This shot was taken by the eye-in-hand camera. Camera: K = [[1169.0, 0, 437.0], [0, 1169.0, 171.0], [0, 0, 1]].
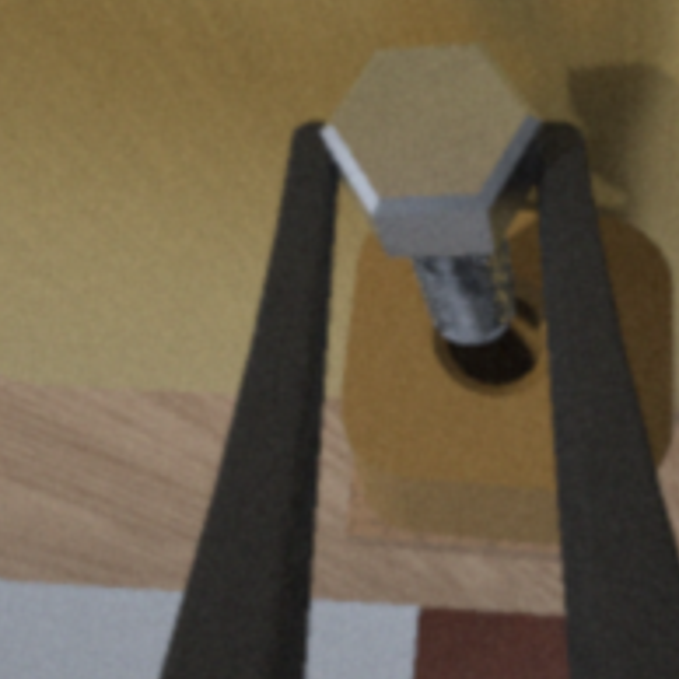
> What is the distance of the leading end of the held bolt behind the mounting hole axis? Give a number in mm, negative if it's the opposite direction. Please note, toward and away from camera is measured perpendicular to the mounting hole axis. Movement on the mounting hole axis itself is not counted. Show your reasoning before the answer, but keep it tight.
Leading end at (471, 303), mounting hole at (496, 333)
Gap along the axis ≈ 3.5 mm
Pushed straight in, it lands at (471, 311)
Its miss has a component of 18.1 px away from the viewer
Scale that way ≈ 7.05 px/mm
Offset = 18.1 / 7.05 = 2.6 mm
Final answer: +2.6
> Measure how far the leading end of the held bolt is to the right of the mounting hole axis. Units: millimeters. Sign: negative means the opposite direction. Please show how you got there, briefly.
Leading end at (471, 303), mounting hole at (496, 333)
Gap along the axis ≈ 3.5 mm
Pushed straight in, it lands at (471, 311)
Its miss has a component of 27.5 px to the left
Scale that way ≈ 7.41 px/mm
Offset = 27.5 / 7.41 = 3.7 mm
Final answer: -3.7
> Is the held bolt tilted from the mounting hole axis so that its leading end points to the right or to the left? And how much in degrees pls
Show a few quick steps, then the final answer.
Leading end at (471, 303)
30 mm back along its center line: (448, 205)
If it were straight, that would be at (478, 211)
The difference has a component of 30.8 px to the left
At about 9.07 px/mm, that's 30.8 / 9.07 = 3.4 mm
Its back end leans asin(3.4 / 30) = 7° that way, so its leading end points to the right
Final answer: 7° right
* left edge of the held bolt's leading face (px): (429, 300)
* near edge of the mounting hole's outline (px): (491, 381)
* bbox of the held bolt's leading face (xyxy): [429, 263, 514, 344]
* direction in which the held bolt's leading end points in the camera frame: [0.11, 0.46, 0.88]
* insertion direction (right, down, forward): [0.00, 0.44, 0.90]
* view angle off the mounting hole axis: 18°
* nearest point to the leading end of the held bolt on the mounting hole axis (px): (497, 324)
